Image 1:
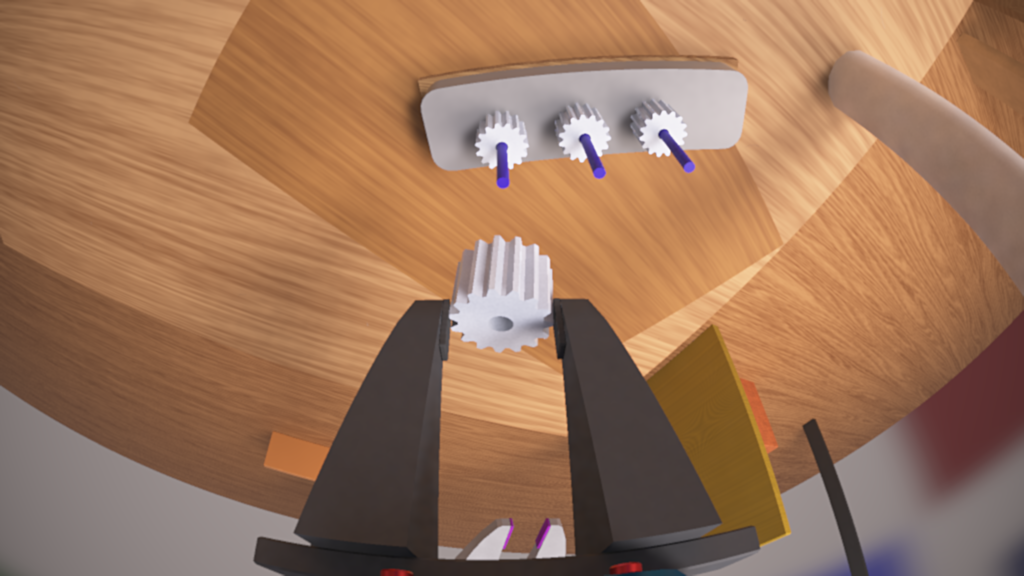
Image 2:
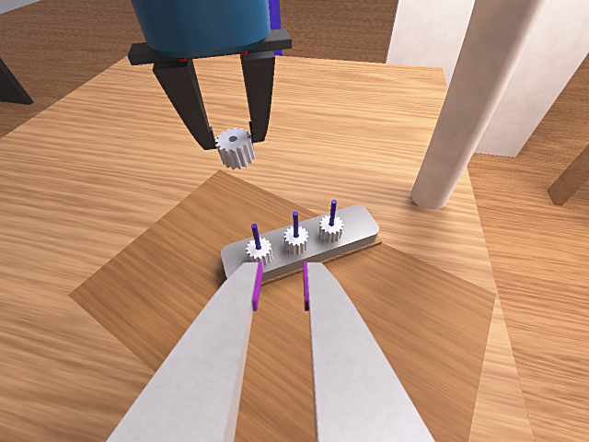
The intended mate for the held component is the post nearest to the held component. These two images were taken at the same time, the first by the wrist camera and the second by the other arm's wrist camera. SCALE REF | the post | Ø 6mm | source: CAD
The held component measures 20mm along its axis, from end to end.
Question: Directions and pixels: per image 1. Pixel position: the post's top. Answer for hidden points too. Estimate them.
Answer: [503, 183]

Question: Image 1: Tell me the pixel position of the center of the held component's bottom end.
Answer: [504, 270]

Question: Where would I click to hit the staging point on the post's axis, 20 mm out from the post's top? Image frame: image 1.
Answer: [503, 205]

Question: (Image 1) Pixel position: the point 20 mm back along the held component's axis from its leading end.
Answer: [500, 322]

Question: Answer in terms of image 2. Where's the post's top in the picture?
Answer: [254, 225]

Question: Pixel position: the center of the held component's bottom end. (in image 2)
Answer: [238, 157]

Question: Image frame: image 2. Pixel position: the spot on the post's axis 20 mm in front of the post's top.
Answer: [251, 213]

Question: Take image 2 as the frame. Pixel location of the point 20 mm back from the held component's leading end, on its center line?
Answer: [233, 139]

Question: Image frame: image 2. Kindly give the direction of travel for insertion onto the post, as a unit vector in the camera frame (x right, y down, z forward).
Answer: [0.02, 0.65, 0.76]

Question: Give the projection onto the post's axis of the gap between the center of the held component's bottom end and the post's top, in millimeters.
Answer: 77.8 mm

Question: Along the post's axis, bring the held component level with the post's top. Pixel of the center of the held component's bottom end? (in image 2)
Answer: [251, 216]

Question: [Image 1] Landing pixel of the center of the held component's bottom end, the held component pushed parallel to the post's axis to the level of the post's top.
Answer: [501, 157]

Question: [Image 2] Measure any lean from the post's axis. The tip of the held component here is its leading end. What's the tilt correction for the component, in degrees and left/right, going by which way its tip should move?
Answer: 4.4° left

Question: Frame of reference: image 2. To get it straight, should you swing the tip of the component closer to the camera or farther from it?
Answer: closer

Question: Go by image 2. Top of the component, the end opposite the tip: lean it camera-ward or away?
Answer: Away

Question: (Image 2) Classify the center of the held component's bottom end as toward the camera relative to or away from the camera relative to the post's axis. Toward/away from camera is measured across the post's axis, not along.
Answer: away

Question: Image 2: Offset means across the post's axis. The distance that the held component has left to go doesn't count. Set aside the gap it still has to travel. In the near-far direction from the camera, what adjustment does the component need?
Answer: Move it nearer the camera.

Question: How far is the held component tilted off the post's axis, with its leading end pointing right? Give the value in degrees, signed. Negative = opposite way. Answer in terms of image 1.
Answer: 4.4
